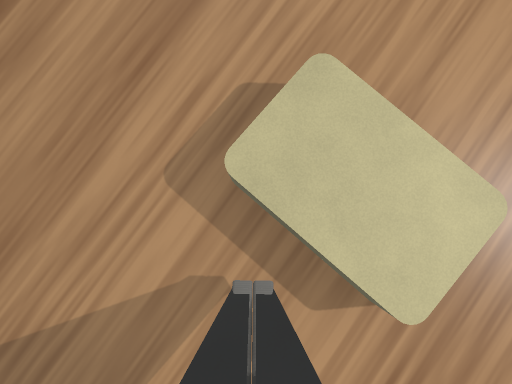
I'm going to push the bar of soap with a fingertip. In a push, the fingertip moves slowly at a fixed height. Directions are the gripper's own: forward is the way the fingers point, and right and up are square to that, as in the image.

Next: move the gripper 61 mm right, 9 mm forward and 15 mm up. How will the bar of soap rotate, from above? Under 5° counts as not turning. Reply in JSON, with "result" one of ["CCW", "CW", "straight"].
{"result": "CCW"}
